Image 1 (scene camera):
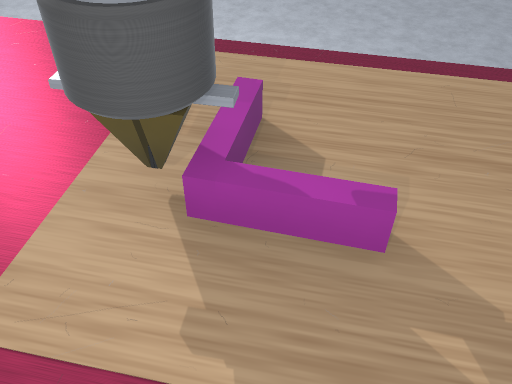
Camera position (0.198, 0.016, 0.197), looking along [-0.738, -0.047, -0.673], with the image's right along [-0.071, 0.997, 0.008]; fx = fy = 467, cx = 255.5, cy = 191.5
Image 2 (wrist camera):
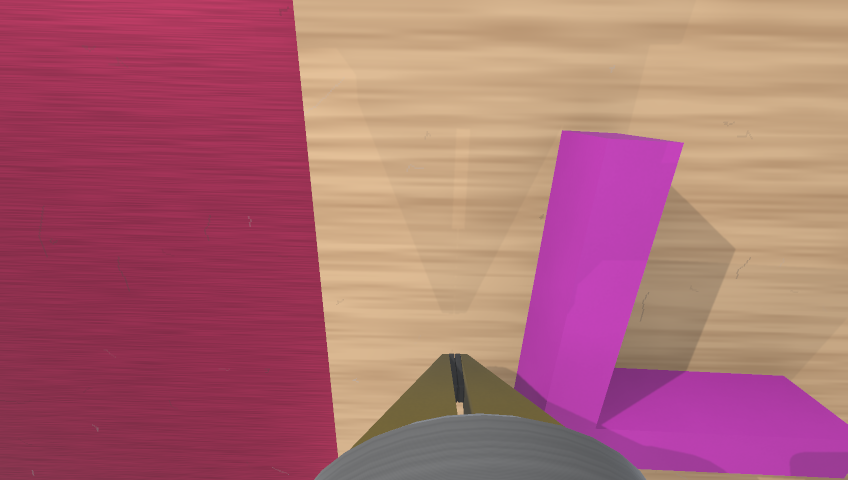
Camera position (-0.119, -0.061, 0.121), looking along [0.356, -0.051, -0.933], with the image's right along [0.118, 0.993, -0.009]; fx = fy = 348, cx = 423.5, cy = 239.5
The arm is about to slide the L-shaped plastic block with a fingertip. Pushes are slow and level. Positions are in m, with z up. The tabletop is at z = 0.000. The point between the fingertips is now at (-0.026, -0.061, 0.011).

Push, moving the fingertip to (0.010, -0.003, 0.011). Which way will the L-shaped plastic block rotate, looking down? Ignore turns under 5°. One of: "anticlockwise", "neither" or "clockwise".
anticlockwise

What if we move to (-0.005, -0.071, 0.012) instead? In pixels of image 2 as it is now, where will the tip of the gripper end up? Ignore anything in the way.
(436, 406)

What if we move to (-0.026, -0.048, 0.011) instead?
(489, 357)

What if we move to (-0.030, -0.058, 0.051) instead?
(474, 445)

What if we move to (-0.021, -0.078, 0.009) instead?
(414, 370)
